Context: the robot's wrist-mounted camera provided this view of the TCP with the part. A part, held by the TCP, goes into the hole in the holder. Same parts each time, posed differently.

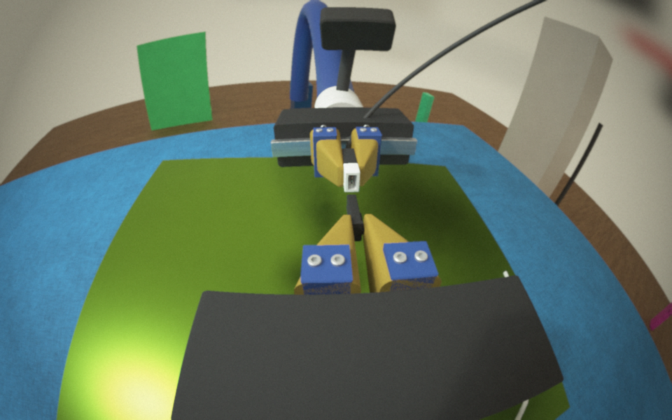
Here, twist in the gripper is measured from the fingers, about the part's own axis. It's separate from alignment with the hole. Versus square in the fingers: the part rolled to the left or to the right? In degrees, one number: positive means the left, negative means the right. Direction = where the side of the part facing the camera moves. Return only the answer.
0.0
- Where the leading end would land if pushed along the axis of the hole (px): (348, 184)
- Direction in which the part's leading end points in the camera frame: [-0.06, -0.62, 0.78]
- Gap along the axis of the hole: 18.3 mm

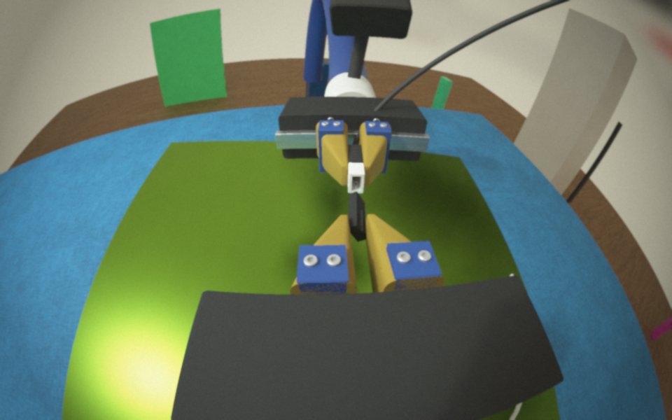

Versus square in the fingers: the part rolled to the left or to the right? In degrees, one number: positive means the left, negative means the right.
30.4
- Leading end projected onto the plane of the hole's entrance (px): (356, 186)
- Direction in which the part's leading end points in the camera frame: [0.05, -0.72, 0.69]
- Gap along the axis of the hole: 11.0 mm

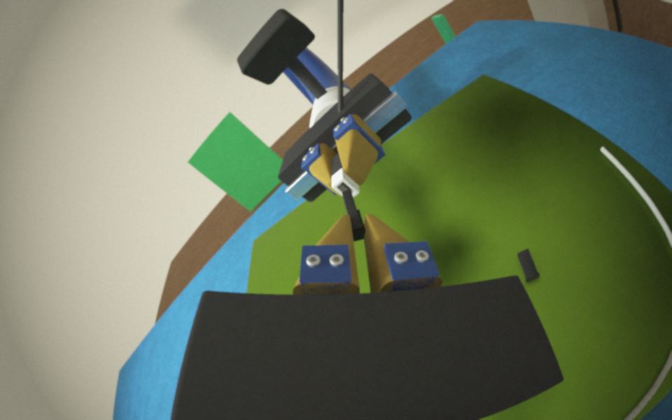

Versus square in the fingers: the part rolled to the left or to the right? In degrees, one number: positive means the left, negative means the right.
9.5
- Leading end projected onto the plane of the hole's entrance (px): (346, 187)
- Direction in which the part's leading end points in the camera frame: [-0.19, -0.78, 0.60]
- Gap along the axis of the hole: 8.5 mm

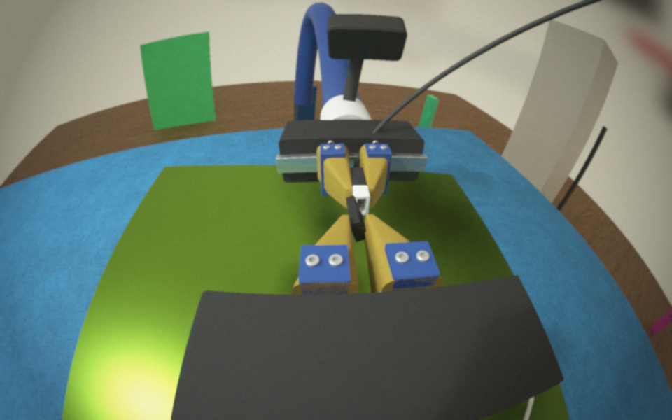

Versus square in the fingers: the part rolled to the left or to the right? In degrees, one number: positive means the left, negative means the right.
19.5
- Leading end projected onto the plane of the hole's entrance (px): (352, 198)
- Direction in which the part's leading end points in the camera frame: [-0.05, -0.58, 0.81]
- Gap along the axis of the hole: 4.4 mm

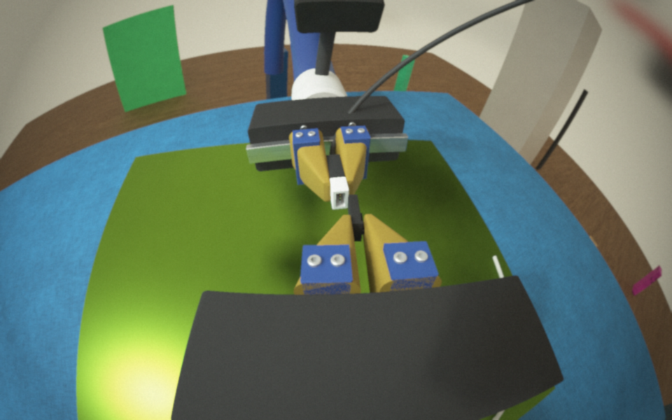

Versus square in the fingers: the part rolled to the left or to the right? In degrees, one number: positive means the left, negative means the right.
0.0
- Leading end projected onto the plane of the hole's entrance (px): (352, 200)
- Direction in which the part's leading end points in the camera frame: [-0.03, -0.62, 0.78]
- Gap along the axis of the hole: 1.3 mm
